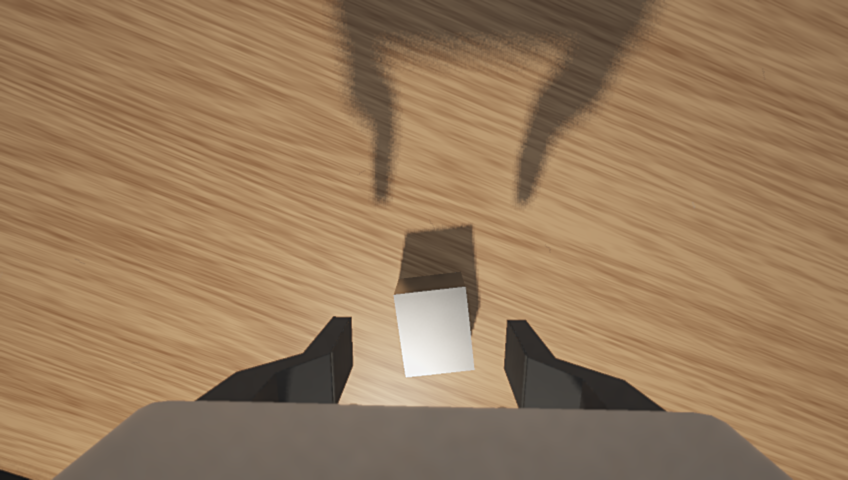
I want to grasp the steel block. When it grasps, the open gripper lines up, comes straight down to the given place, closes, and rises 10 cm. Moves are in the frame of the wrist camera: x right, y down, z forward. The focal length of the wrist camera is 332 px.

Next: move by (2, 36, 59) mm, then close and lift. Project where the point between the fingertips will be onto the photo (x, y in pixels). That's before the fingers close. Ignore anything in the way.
(430, 371)

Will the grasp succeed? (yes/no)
no

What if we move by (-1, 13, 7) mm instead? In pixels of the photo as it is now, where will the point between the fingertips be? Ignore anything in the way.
(425, 367)

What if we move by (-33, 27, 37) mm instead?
(367, 371)

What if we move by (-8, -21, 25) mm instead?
(412, 287)

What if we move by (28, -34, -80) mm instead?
(573, 296)
